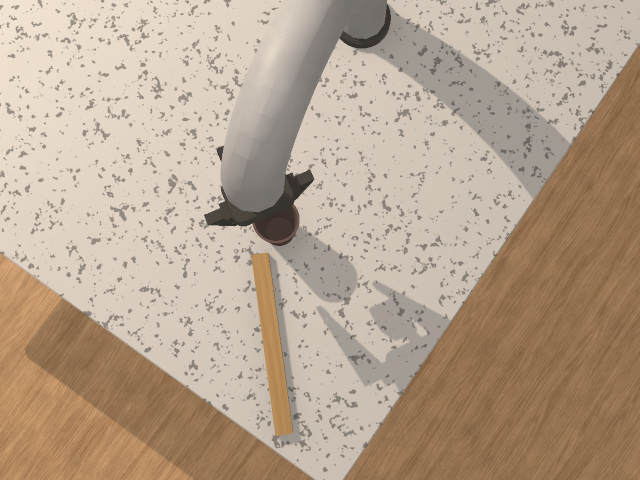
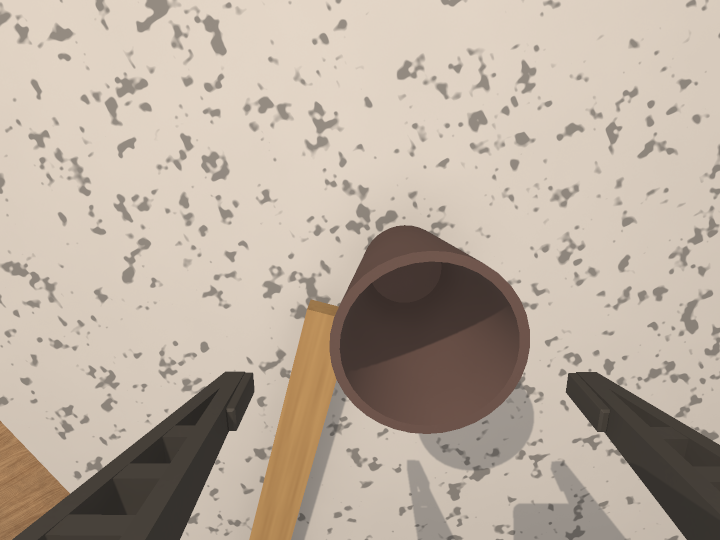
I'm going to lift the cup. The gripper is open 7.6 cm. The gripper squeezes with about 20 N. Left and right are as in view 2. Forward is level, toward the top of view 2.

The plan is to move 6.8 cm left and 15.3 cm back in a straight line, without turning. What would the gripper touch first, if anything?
Nothing
